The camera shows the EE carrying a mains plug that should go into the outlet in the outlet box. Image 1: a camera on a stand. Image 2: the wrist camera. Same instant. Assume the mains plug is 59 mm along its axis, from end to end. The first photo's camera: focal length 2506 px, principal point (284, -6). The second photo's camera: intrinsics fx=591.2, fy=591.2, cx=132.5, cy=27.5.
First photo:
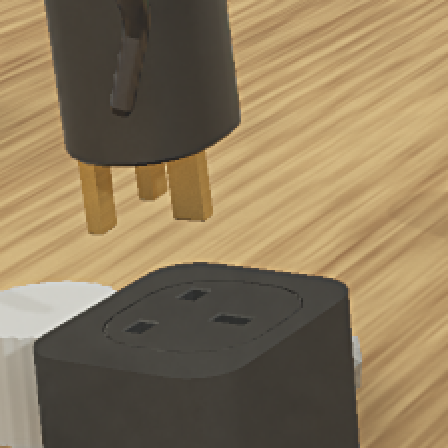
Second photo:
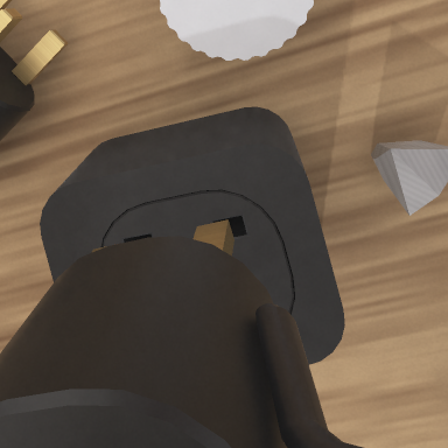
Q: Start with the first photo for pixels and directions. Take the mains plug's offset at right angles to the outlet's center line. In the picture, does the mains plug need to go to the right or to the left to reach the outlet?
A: It needs to go to the right.
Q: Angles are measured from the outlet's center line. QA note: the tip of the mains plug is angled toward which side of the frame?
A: Right
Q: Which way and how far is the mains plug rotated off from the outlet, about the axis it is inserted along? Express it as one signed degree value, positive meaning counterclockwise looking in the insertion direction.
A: +2°
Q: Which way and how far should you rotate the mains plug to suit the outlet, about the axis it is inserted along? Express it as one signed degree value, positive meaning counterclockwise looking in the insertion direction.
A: -2°
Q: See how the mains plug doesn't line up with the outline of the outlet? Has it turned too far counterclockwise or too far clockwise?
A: counterclockwise
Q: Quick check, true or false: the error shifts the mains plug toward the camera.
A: False
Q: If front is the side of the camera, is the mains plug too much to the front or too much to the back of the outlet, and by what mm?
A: Too much to the back, 4.7 mm.
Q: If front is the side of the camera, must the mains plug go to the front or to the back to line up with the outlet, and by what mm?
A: To the front, 4.7 mm.
